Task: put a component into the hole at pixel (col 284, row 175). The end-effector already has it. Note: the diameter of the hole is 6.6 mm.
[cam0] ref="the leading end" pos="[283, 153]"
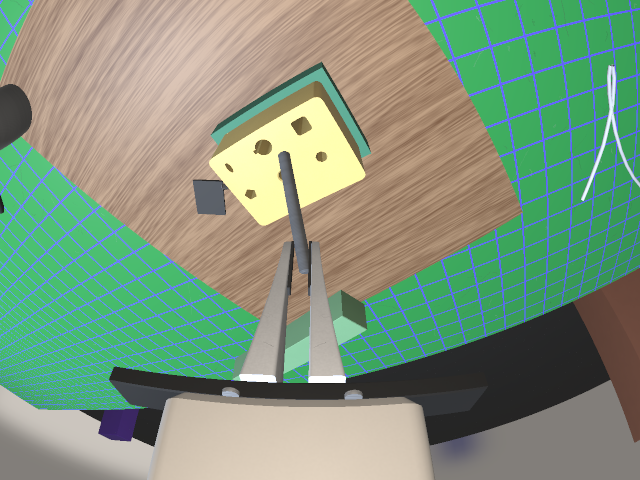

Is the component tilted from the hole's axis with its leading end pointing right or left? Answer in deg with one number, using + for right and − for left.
-17
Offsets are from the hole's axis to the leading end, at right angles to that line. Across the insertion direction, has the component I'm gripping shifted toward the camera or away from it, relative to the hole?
It has shifted toward the camera.
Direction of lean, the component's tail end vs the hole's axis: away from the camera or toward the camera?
away
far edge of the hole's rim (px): [283, 180]
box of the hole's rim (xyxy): [278, 170, 290, 180]
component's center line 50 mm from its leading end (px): [300, 242]
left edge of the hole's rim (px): [278, 174]
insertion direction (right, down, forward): [0.00, -0.66, 0.75]
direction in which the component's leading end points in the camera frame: [-0.20, -0.93, 0.31]
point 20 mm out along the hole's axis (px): [281, 195]
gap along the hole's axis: 2.6 mm
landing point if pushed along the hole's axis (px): [284, 151]
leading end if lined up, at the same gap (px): [284, 178]
